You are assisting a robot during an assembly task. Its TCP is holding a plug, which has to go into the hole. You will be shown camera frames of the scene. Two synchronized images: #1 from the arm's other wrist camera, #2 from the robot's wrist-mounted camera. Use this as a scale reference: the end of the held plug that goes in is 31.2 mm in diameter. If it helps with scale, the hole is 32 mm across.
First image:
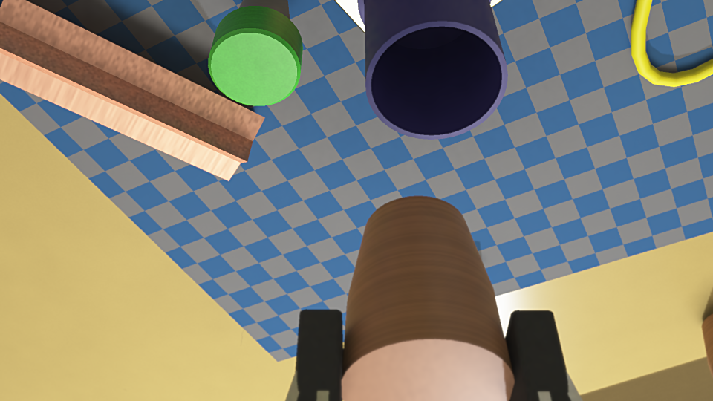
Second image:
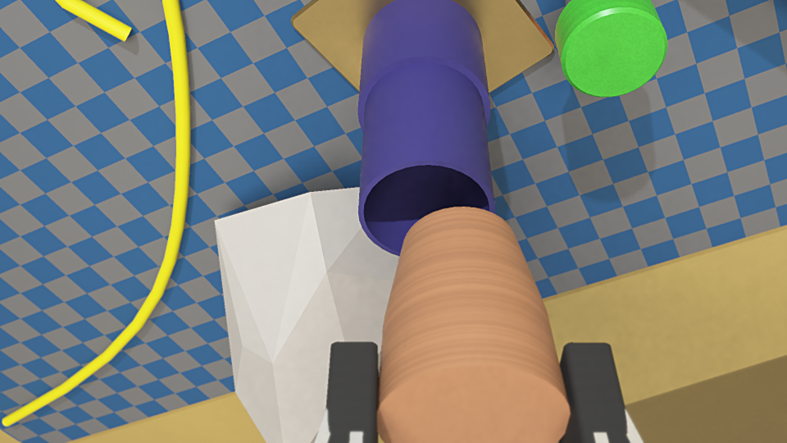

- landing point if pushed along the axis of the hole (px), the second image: [453, 153]

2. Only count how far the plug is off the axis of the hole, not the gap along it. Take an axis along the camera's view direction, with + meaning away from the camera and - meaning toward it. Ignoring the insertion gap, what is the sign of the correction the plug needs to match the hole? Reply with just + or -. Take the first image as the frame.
-

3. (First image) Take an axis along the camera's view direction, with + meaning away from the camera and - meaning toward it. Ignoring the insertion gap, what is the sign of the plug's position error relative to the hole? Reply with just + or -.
+
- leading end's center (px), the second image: [459, 248]

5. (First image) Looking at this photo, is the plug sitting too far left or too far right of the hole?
It's sitting too far left.

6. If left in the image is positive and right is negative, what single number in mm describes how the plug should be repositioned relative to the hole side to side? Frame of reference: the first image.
-8.6 mm
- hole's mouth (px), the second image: [426, 213]
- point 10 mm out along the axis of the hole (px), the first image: [439, 108]
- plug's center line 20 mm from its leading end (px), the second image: [465, 324]
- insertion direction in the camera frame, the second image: [0.01, -0.69, 0.72]
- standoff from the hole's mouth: 31.3 mm
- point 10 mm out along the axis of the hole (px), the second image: [427, 241]
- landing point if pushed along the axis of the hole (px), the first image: [408, 146]
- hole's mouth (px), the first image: [436, 84]
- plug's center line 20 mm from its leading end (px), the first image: [420, 300]
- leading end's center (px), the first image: [415, 232]
